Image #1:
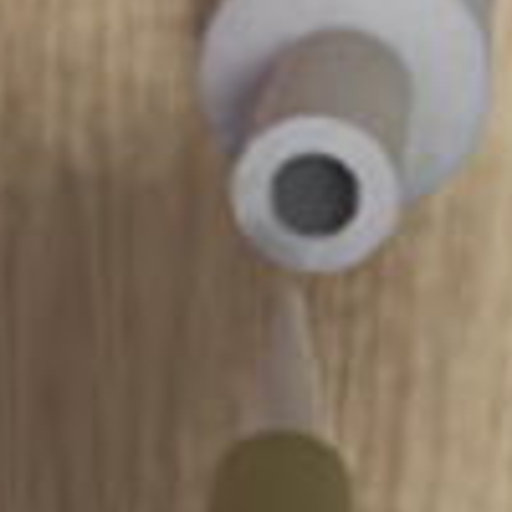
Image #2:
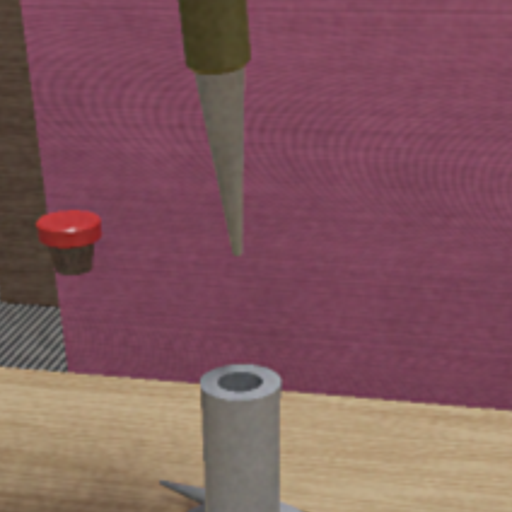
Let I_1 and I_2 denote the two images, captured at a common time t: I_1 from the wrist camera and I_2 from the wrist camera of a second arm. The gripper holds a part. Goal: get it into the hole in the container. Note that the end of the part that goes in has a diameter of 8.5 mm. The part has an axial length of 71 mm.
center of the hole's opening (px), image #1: [314, 195]
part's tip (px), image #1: [290, 296]
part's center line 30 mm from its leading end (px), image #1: [282, 474]
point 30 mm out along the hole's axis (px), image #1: [284, 316]
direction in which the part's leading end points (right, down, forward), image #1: [-0.03, -0.62, 0.79]
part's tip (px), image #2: [237, 253]
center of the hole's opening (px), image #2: [240, 381]
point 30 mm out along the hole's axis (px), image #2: [237, 229]
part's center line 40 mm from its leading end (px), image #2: [213, 10]
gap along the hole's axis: 26 mm
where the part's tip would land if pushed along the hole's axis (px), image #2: [240, 382]
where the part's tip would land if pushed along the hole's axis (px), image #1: [316, 195]

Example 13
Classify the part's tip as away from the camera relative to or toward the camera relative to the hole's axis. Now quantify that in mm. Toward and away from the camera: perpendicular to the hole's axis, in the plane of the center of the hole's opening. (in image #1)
0 mm

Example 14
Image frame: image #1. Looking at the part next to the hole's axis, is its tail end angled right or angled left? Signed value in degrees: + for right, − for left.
5

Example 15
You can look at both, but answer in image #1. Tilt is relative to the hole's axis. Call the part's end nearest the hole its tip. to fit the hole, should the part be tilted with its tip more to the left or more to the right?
right

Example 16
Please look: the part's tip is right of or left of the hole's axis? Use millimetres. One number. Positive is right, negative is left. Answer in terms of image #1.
0

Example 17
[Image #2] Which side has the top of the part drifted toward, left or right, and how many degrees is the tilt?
Left, 4°

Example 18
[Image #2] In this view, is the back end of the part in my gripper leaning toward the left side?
Yes
